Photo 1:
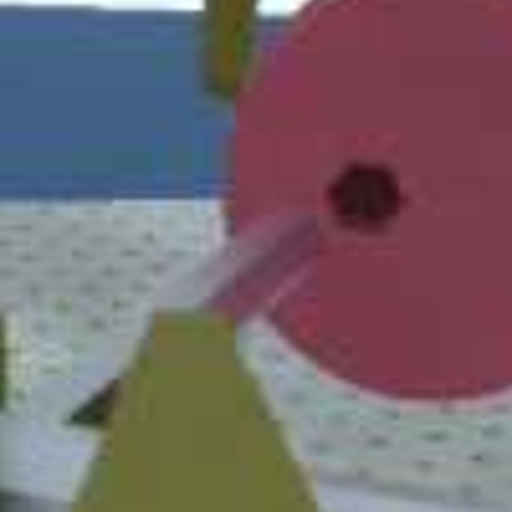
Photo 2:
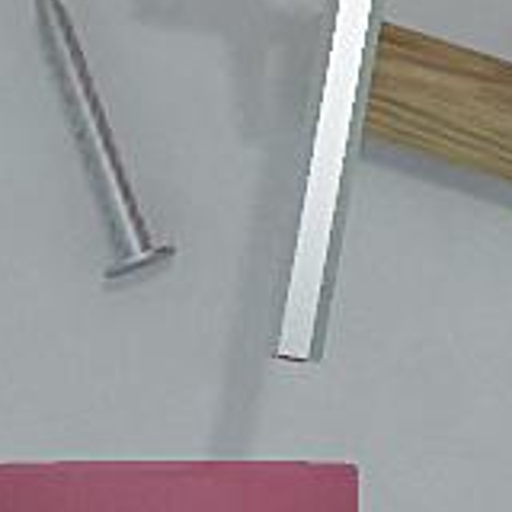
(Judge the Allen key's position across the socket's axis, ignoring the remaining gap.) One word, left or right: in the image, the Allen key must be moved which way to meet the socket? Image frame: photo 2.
left
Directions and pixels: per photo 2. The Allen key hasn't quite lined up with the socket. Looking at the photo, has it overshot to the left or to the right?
It has overshot to the right.
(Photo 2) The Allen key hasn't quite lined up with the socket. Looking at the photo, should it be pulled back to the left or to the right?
It should be pulled back to the left.
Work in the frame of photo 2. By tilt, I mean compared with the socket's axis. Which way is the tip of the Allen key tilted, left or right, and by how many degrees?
Left, 10 degrees
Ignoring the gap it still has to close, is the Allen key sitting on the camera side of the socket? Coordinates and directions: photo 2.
No
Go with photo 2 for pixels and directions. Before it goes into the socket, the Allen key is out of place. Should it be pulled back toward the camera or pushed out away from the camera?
Pulled back
